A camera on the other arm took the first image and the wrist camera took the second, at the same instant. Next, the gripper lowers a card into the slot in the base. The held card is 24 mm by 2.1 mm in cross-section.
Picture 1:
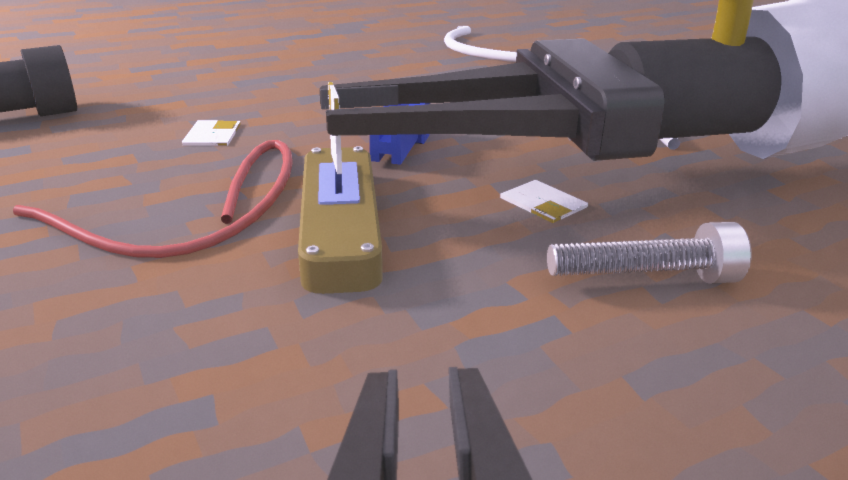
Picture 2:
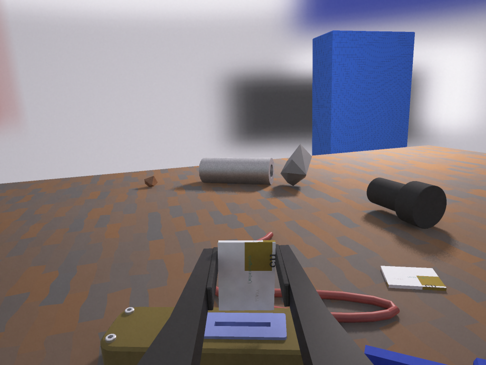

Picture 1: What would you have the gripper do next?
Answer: Tilt the card's tail end 2.6° toward the camera, pivoting on its leading end. Roll it 5.5° clockwise, as seen from its tail end. Move the card 2.1 mm toward the camera. Then slide it straight in.
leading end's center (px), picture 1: (336, 163)
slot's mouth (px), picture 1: (338, 180)
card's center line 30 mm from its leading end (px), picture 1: (333, 94)
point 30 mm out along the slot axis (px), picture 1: (335, 114)
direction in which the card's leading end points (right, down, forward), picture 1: [-0.01, 0.89, 0.46]
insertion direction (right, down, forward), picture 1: [-0.02, 0.86, 0.50]
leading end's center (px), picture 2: (246, 309)
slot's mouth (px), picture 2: (242, 324)
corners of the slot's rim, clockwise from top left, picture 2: (215, 321), (270, 322), (270, 326), (213, 325)
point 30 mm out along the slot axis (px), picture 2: (239, 261)
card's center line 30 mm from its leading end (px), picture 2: (246, 245)
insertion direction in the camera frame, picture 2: [0.04, 0.97, 0.23]
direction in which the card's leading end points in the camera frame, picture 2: [0.00, 0.97, 0.24]
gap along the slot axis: 7.2 mm
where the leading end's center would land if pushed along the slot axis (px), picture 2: (247, 323)
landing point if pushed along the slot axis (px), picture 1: (337, 178)
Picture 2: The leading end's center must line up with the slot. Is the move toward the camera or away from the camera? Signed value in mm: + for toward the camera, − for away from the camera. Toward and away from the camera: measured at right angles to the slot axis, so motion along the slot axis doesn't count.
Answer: 0.2
